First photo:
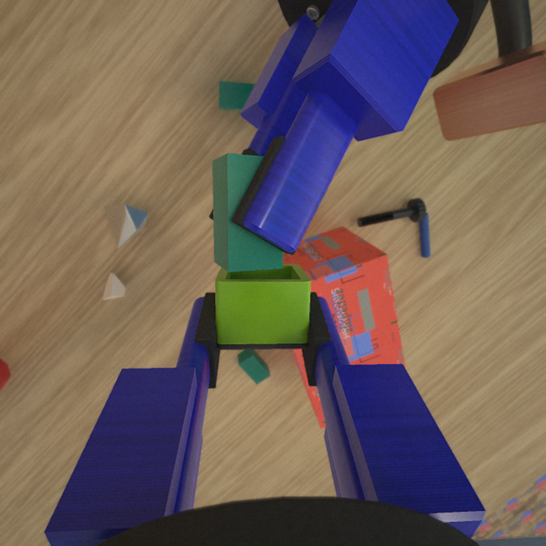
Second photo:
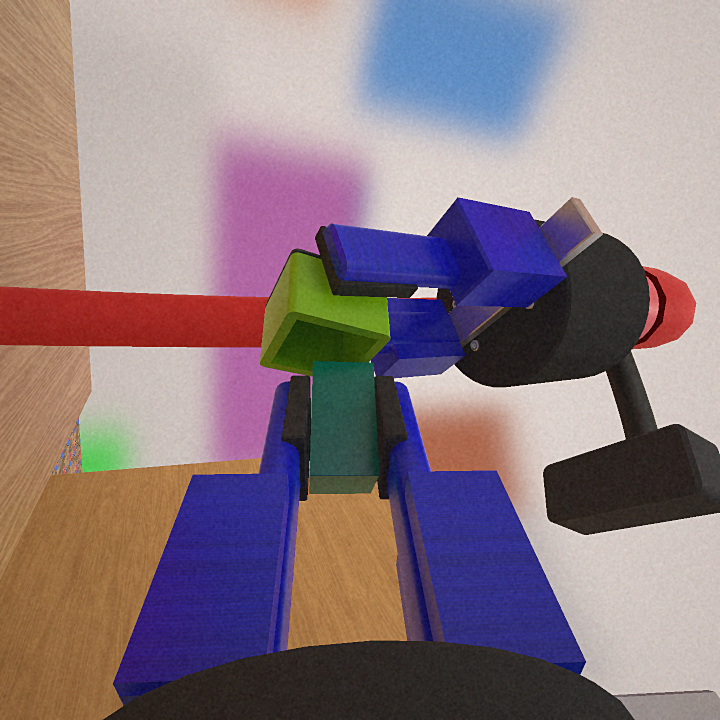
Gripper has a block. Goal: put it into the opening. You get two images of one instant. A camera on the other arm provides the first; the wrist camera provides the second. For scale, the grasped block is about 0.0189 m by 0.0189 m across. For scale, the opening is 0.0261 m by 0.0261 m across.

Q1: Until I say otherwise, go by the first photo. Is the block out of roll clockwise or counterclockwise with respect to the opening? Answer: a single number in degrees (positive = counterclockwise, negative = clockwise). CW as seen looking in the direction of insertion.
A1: 20
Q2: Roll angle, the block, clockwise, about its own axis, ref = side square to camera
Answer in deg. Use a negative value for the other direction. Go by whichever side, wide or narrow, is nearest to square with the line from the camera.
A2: -19
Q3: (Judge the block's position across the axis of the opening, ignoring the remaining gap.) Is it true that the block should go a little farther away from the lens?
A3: Yes
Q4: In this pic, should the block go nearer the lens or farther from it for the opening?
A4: Farther
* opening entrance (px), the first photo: [262, 271]
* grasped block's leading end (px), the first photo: [246, 265]
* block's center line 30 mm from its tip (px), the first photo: [247, 177]
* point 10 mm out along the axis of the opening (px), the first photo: [262, 245]
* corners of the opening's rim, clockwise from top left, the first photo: [229, 265], [291, 265], [300, 279], [225, 279]
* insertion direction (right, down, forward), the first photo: [-0.02, 0.98, 0.20]
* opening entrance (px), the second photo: [322, 351]
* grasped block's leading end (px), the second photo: [341, 376]
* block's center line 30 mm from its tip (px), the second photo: [342, 465]
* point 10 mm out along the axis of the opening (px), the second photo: [322, 379]
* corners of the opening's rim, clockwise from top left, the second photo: [296, 319], [378, 339], [343, 377], [270, 363]
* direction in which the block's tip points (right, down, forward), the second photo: [-0.03, -0.85, 0.52]
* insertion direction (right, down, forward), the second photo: [-0.03, -0.86, 0.52]
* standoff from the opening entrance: 4 mm
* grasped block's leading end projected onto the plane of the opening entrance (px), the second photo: [341, 365]
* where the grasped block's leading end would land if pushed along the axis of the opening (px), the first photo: [246, 276]
